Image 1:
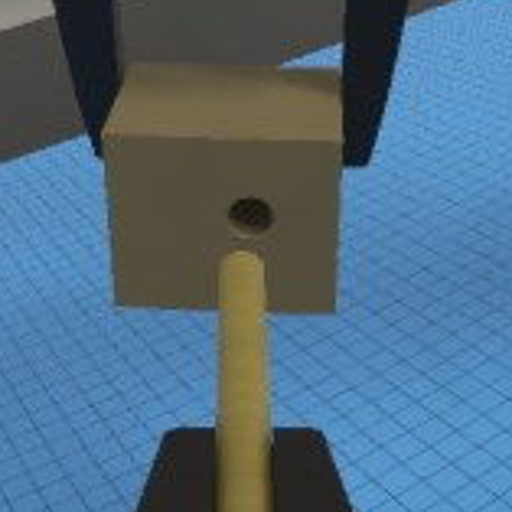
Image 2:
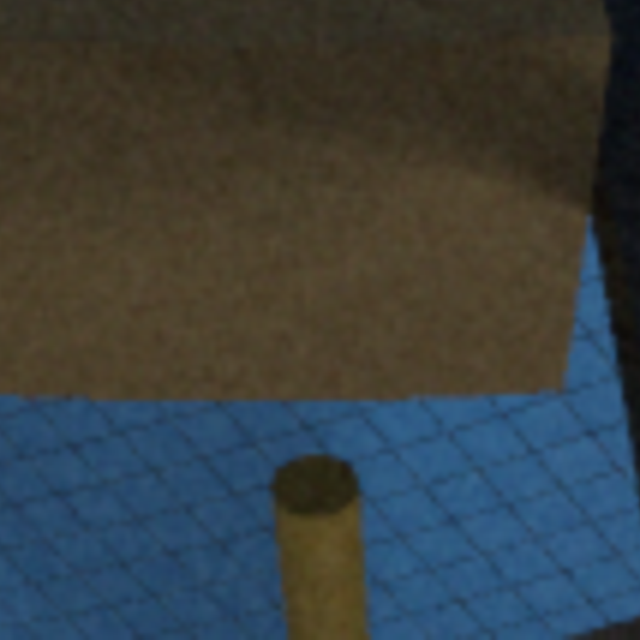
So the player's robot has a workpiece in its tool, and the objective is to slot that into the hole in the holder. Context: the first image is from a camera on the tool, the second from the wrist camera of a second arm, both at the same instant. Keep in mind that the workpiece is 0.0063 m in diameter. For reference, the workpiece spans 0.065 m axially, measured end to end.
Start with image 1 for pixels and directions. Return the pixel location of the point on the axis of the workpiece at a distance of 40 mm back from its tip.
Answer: [243, 472]
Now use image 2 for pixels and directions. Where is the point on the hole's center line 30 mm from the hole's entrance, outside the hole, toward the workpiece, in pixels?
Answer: [309, 510]
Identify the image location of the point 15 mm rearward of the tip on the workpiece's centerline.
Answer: [325, 598]
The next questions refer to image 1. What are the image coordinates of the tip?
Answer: [241, 269]
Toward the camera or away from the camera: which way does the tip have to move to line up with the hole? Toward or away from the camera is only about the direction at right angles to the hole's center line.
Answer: away
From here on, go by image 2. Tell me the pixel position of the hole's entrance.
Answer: [317, 243]
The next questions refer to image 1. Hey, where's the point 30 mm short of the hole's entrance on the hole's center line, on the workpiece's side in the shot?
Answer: [236, 332]
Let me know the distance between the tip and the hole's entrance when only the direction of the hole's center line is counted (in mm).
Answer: 21 mm
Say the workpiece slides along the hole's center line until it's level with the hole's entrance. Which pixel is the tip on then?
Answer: [250, 194]
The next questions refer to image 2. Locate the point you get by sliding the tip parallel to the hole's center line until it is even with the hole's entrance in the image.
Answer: [321, 289]
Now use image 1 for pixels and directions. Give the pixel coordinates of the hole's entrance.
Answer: [250, 218]
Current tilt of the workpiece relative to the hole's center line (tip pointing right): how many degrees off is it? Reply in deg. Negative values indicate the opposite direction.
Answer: -4
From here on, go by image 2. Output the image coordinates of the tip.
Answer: [314, 485]
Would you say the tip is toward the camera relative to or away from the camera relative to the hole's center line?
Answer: toward
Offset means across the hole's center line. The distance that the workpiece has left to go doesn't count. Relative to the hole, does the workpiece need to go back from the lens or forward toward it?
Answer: Back from the lens, 4 mm.
